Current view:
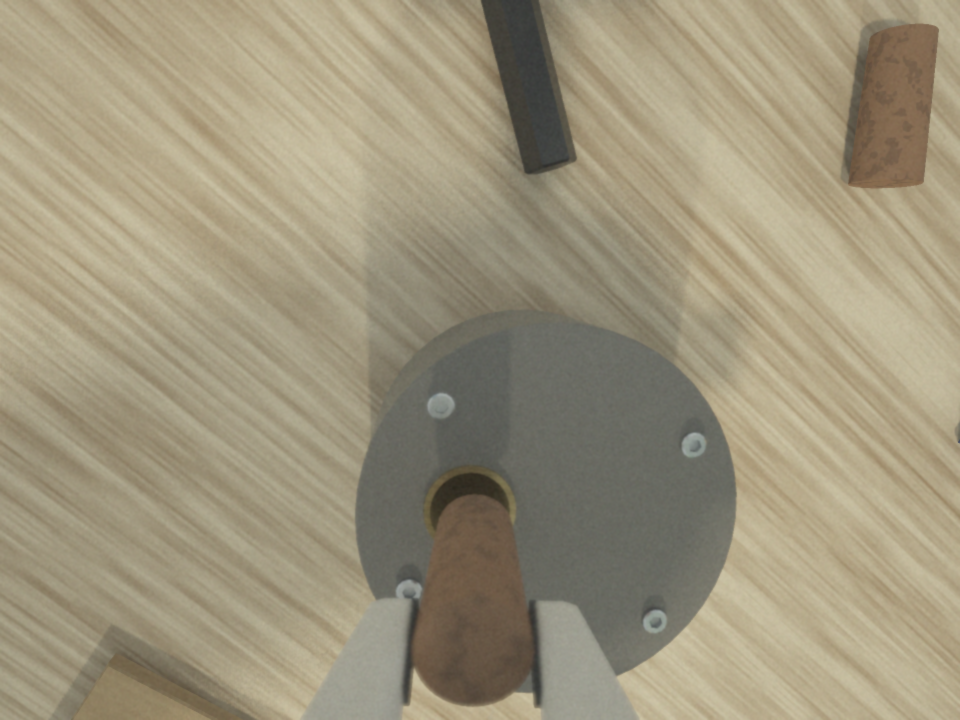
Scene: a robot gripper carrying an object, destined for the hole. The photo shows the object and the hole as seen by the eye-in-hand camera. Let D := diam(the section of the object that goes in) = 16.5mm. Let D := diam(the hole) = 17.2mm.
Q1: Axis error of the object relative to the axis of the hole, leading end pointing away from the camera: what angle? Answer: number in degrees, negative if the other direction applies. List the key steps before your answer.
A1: Leading end at (475, 530)
30 mm back along its center line: (473, 617)
If it were straight, that would be at (490, 608)
The difference has a component of 6.0 px farther from the camera
At about 5.95 px/mm, that's 6.0 / 5.95 = 1.0 mm
Its tail end leans asin(1.0 / 30) = 2° that way, so its leading end points closer to the camera
=> -2

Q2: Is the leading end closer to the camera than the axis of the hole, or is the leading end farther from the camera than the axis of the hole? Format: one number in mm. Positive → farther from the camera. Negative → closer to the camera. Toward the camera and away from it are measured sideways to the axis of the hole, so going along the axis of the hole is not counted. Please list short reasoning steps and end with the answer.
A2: Leading end at (475, 530), hole at (470, 511)
Gap along the axis ≈ 7.0 mm
Pushed straight in, it lands at (472, 516)
Its miss has a component of 5.7 px farther from the camera
Scale that way ≈ 4.45 px/mm
Offset = 5.7 / 4.45 = 1.3 mm
=> 1.3

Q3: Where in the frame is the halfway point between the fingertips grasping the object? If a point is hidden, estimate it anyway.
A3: (473, 607)

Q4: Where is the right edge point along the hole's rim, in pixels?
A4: (509, 503)

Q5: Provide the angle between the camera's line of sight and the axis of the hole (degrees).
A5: 22

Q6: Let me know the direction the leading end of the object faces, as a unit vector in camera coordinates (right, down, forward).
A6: [0.00, -0.18, 0.98]
